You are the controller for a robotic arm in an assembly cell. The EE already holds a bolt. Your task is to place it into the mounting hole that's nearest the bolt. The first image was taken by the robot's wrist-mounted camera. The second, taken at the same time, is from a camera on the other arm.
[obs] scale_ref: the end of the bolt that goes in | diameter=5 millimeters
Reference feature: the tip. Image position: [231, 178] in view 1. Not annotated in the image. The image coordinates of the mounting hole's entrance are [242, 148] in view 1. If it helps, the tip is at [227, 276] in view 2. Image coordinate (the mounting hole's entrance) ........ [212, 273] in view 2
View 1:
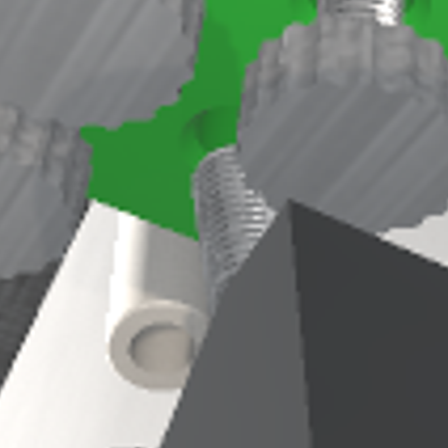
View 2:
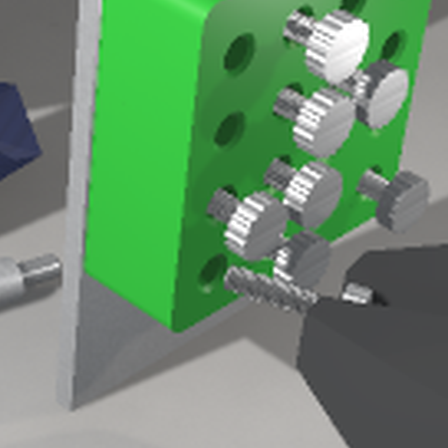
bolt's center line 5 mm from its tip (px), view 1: [241, 231]
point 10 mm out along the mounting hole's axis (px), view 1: [222, 296]
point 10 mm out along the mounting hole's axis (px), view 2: [253, 299]
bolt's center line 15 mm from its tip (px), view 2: [305, 302]
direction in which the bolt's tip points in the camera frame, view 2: [-0.92, -0.32, 0.23]
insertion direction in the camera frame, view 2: [-0.70, -0.46, 0.54]
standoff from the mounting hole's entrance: 3.0 mm
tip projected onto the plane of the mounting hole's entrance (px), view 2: [215, 268]
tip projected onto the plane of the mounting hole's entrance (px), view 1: [237, 137]
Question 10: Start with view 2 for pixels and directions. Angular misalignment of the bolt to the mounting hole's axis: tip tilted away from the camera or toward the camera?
toward
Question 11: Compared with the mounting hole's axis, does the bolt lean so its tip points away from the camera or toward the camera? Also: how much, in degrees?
toward, 20°
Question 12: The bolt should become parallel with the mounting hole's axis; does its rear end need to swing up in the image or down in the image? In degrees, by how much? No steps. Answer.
down, 13°
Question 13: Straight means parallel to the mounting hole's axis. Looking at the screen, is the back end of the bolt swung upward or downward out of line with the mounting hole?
upward
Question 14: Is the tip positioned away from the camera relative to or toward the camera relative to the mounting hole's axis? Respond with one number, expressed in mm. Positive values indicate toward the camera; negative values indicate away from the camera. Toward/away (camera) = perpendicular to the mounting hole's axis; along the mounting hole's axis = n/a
0.0
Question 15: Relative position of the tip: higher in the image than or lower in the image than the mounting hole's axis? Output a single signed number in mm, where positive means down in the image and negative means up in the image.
-1.0
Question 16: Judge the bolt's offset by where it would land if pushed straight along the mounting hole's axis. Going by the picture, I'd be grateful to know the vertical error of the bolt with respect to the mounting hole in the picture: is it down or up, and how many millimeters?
Up, 1.0 mm
